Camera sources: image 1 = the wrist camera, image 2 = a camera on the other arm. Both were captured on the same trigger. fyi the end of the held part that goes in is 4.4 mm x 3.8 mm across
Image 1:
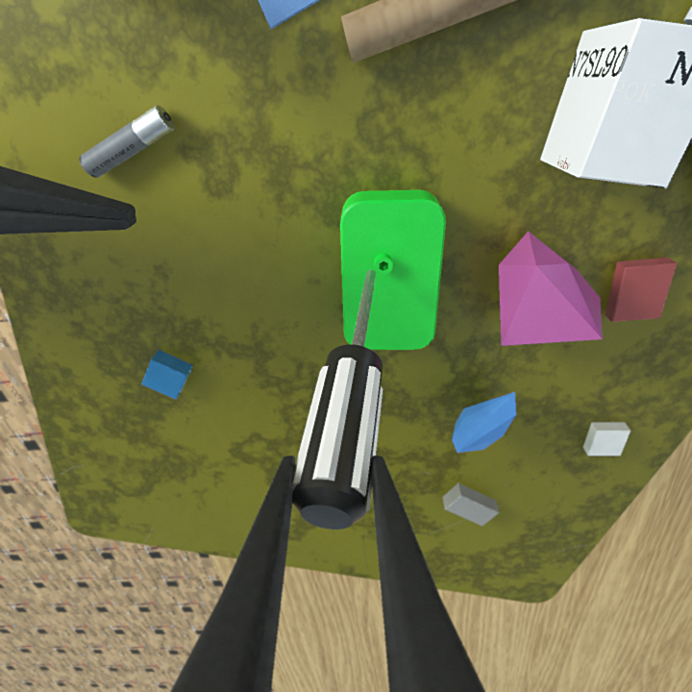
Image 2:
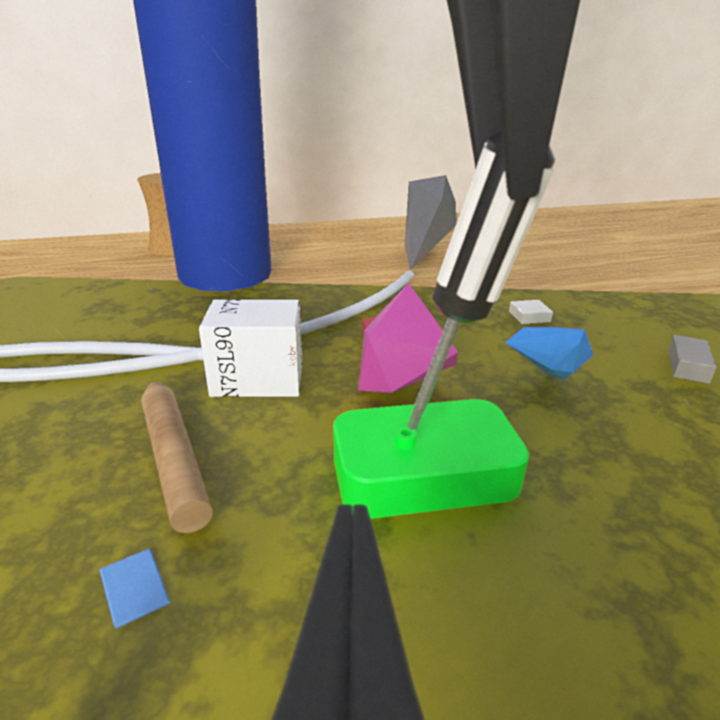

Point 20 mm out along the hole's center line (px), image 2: [409, 390]
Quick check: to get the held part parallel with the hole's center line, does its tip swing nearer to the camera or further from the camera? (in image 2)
Nearer
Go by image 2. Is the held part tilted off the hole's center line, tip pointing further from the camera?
Yes
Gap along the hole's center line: 6.9 mm
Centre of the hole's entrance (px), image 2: [406, 432]
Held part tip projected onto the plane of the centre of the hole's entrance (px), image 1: [371, 267]
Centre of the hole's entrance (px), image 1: [383, 266]
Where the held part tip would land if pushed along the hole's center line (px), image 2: [410, 441]
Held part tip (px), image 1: [371, 273]
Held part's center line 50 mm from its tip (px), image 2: [456, 315]
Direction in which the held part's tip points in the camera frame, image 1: [0.16, -0.68, 0.71]
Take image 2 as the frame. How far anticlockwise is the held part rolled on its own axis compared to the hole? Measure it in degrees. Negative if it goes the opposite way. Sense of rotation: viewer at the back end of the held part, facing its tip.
-1.8
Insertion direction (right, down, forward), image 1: [0.06, -0.53, 0.85]
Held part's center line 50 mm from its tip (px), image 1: [356, 356]
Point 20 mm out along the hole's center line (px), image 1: [385, 284]
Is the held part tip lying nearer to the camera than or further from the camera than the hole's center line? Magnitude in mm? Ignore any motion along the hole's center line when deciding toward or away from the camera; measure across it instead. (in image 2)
Nearer, 5.1 mm
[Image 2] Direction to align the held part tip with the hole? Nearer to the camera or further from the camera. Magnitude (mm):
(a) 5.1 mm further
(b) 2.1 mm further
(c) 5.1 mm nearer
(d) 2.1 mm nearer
a
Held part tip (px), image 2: [412, 427]
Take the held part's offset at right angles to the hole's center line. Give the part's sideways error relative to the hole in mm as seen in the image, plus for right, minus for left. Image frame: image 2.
+2.0 mm
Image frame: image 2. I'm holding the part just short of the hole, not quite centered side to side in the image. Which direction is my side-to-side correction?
Leftward.
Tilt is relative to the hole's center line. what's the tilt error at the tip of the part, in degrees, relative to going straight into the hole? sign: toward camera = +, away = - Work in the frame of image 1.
+11.3°
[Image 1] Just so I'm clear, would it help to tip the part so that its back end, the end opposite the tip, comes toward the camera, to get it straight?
Yes
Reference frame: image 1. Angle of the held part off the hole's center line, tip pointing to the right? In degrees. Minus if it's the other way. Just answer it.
6.9
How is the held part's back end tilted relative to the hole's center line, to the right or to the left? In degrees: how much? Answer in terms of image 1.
Left, 6.9 degrees
